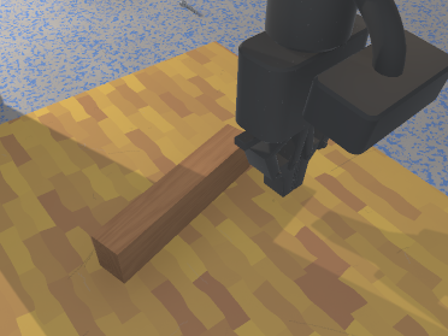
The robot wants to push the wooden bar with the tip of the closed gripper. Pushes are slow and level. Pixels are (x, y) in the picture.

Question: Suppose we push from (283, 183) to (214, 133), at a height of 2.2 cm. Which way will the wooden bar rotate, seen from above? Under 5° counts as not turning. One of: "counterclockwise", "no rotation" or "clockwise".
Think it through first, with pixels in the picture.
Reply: In the picture, it goes mostly left.
The center of mass is at (180, 196). Projected to the push's height, it's at (180, 190).
The push's line passes above the center of mass.
Pushing left, above the center of mass, turns it counterclockwise.
Answer: counterclockwise
